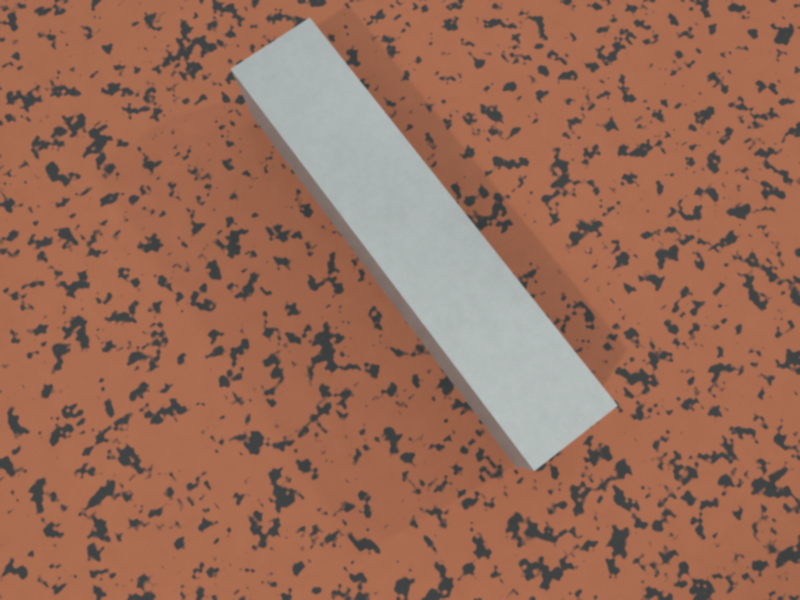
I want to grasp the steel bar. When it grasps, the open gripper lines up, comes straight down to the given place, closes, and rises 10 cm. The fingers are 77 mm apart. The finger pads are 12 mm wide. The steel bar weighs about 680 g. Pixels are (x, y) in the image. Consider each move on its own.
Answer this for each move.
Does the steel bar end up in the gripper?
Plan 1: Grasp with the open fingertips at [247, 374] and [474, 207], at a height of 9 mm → Yes.
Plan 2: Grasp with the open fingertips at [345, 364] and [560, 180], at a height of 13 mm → Yes.
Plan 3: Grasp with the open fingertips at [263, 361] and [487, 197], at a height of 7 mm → Yes.
